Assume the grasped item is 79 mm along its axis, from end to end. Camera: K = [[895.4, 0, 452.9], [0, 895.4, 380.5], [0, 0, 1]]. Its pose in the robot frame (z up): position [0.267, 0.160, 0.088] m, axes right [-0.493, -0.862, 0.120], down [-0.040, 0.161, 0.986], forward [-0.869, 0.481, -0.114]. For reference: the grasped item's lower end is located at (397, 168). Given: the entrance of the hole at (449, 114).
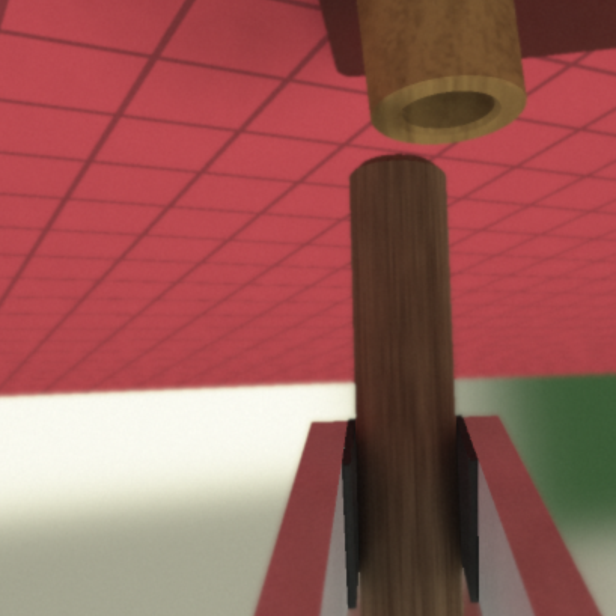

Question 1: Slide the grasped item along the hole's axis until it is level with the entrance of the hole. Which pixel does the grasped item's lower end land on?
(389, 105)

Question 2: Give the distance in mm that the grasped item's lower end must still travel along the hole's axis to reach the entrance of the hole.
9.5 mm

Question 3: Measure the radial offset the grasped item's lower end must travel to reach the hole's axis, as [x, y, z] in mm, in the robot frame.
[-9.2, -4.6, 0.0]

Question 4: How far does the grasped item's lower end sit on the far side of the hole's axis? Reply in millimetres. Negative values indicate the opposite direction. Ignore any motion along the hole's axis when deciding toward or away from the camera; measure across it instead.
-5.9

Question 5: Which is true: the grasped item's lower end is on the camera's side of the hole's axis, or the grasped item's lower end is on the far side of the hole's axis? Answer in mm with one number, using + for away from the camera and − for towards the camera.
-5.9

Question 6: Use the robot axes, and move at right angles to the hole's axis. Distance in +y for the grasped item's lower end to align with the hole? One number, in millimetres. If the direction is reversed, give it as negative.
-4.6

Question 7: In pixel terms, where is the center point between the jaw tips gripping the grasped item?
(406, 478)

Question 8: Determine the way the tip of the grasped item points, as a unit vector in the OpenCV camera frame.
[-0.04, -0.99, 0.13]

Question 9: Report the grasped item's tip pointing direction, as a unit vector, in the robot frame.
[-0.05, -0.06, -1.00]

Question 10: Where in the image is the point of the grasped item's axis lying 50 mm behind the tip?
(409, 523)

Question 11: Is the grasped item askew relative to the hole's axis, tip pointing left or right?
right

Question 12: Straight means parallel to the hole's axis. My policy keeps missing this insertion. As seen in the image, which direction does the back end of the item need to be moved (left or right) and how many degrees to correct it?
Right, 5 degrees

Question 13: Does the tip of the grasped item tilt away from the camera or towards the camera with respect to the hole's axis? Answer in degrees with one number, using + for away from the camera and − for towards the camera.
1

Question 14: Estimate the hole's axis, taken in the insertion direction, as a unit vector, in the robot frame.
[0.00, 0.00, -1.00]

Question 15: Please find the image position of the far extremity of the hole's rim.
(449, 132)

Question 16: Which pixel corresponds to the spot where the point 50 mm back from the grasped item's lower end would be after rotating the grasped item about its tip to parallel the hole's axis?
(439, 520)

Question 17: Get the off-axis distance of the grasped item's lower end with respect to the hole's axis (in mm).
10.3 mm
